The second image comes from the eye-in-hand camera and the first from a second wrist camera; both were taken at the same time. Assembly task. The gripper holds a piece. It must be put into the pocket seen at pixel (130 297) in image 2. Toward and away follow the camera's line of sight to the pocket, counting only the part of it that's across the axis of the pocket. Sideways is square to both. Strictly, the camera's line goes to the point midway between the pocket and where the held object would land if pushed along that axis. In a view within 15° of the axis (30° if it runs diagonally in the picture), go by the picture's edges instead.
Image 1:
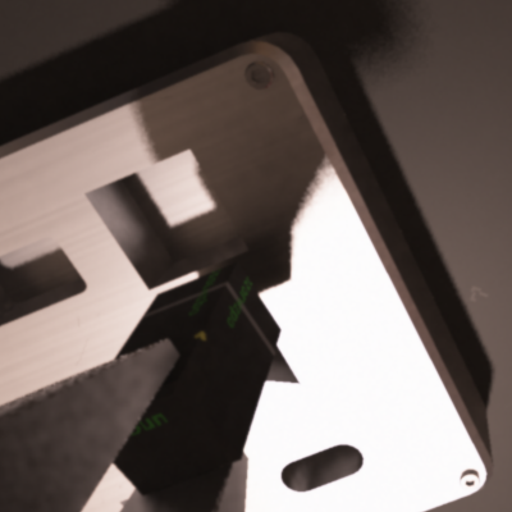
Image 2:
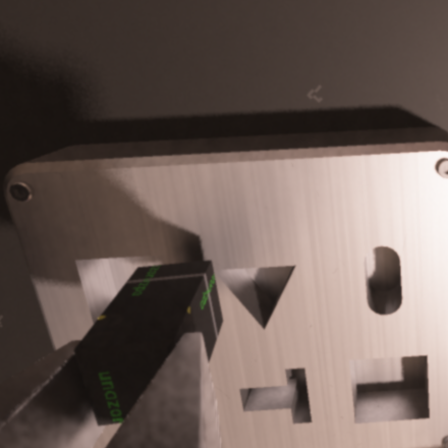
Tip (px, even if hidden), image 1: (222, 309)
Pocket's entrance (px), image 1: (168, 222)
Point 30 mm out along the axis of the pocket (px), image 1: (81, 302)
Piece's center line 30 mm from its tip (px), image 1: (161, 437)
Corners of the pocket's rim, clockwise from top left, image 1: (84, 193), (189, 149), (248, 250), (148, 290)
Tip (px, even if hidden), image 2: (183, 292)
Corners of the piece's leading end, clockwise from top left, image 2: (145, 268), (208, 262), (219, 315), (158, 321)
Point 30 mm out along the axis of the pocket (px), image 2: (53, 378)
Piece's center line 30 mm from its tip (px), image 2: (136, 381)
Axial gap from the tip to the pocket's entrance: 8 mm
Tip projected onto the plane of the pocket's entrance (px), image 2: (195, 276)
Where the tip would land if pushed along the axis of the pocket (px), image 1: (236, 288)

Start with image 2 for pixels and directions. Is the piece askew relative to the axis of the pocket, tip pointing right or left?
Left

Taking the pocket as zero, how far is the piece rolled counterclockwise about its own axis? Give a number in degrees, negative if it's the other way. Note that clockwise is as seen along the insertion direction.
0

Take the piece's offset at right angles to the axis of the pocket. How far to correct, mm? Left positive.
8 mm

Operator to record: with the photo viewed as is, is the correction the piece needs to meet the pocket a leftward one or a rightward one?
Leftward

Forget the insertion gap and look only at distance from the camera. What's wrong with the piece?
Too close to the camera.

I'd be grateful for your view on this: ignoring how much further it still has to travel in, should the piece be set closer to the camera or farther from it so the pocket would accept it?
farther

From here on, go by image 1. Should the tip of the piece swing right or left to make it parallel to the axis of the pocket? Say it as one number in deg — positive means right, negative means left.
1

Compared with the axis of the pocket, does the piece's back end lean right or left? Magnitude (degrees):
Right, 1°
